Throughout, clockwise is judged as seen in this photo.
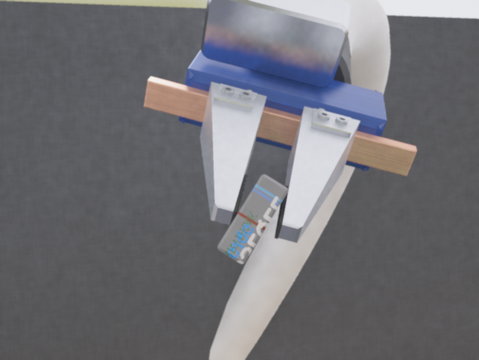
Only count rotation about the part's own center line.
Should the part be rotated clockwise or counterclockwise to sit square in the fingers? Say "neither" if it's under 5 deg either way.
Counterclockwise
